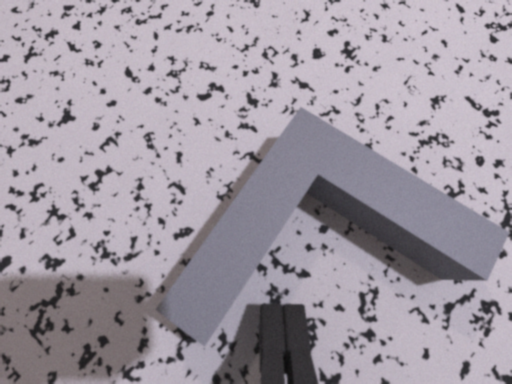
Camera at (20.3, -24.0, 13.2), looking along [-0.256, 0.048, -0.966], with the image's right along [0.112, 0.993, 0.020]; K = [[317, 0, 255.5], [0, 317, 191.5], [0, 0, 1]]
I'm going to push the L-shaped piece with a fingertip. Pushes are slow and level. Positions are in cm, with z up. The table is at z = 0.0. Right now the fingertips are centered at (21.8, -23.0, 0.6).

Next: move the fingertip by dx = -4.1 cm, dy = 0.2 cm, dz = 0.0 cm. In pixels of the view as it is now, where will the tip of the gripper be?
(273, 208)

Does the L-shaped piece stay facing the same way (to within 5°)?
No.
